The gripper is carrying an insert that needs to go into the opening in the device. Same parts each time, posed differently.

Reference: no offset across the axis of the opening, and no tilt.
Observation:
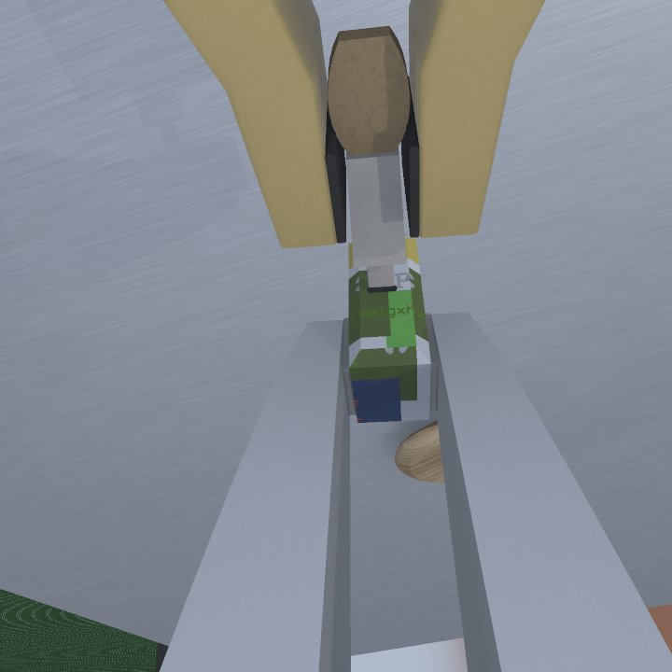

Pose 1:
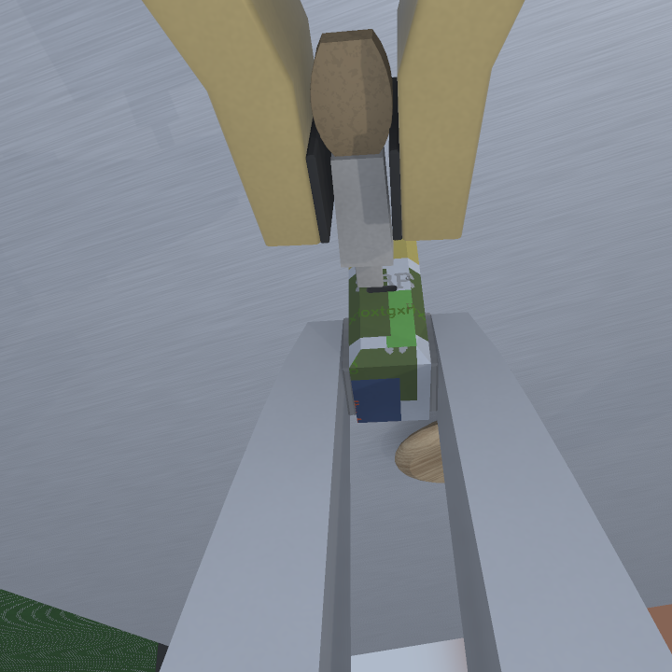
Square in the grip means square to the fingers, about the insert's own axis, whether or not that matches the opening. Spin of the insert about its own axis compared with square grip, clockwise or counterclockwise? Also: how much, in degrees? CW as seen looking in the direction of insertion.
0°

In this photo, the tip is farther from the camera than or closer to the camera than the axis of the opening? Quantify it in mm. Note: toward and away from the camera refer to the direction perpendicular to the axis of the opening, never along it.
Farther, 0.2 mm

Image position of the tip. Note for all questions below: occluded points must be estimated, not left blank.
(370, 285)

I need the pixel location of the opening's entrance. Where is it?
(381, 289)

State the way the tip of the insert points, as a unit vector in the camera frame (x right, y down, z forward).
[0.11, 0.63, 0.76]

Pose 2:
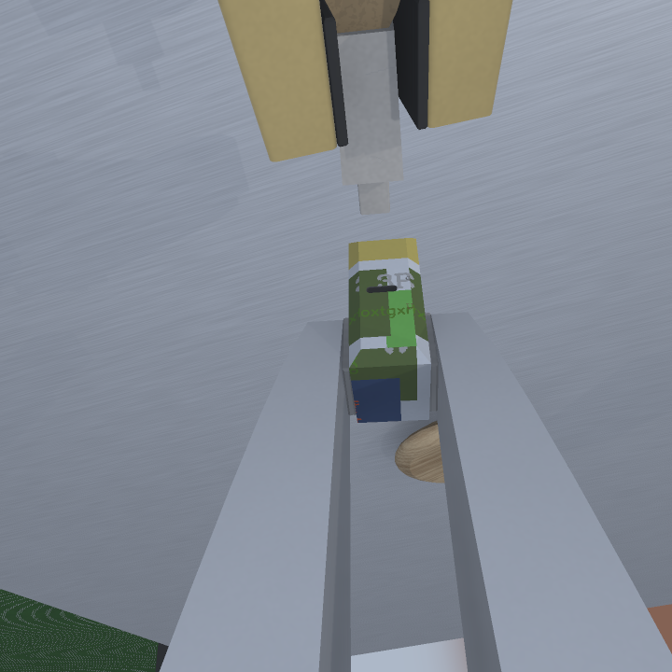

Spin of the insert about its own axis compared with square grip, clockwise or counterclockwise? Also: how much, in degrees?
Clockwise, 13°

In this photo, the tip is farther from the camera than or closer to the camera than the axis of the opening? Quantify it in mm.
0.0 mm

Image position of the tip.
(375, 212)

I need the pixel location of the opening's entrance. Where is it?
(381, 289)

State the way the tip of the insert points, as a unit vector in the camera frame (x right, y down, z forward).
[0.11, 0.64, 0.76]
